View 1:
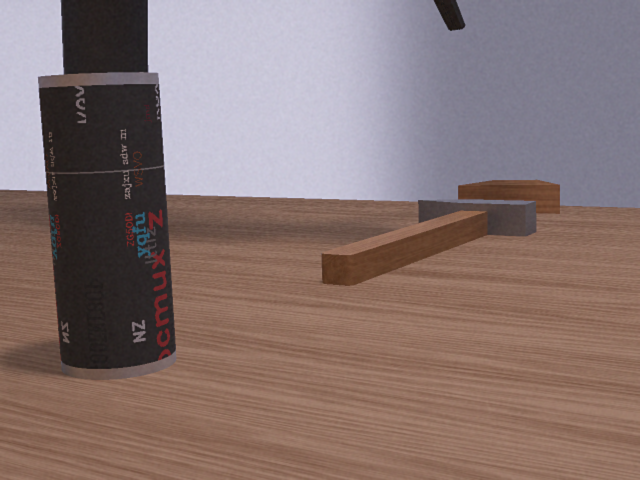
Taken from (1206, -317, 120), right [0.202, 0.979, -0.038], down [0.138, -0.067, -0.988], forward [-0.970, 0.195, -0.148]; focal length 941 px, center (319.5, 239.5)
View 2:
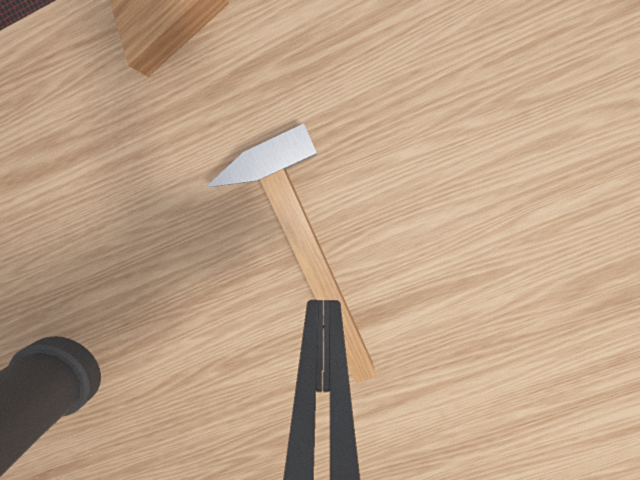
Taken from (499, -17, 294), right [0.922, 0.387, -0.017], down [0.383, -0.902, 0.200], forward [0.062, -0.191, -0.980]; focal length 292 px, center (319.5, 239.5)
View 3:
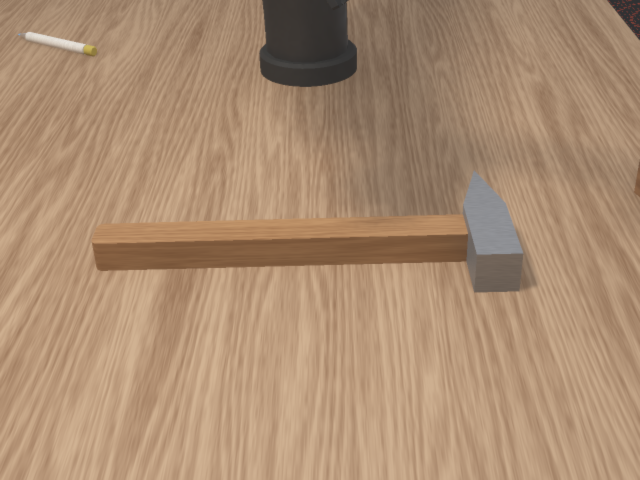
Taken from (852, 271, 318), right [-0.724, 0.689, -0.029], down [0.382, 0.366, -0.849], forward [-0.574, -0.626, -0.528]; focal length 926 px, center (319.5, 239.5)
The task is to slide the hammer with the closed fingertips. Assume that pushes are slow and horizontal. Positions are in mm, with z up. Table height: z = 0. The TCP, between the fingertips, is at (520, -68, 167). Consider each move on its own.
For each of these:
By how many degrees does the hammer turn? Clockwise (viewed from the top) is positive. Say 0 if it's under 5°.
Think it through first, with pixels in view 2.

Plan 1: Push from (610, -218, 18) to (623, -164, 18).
Center of mass: (277, 176)
Path: (346, 395) to (378, 358)
Looking along the push, its line passes 193 mm right of the center of mass.
Pushing on the right turns it counterclockwise.
Answer: -8

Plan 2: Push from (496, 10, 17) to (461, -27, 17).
Center of mass: (277, 176)
Path: (333, 151) to (282, 174)
Looking along the push, its line passes 1 mm left of the center of mass.
That leaves almost no lever to turn it.
Answer: 0

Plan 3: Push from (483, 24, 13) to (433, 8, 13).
Center of mass: (277, 176)
Path: (326, 131) to (269, 125)
Looking along the push, its line passes 44 mm right of the center of mass.
Pushing on the right turns it counterclockwise.
Answer: -33
